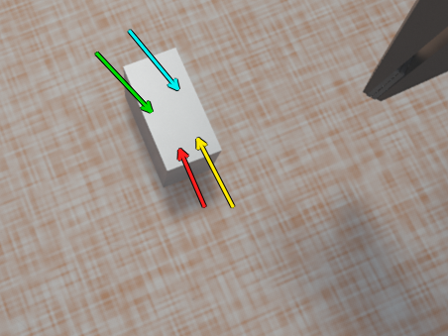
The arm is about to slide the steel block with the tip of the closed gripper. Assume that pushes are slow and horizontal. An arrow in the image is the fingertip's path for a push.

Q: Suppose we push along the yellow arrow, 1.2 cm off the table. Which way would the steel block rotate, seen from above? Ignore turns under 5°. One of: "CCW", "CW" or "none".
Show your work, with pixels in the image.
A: The push goes from (232, 206) to (198, 139).
In the image, it goes mostly up.
The center of mass is at (169, 120).
The push's line passes right of the center of mass.
Pushing up, right of the center of mass, turns it counterclockwise.
Answer: CCW
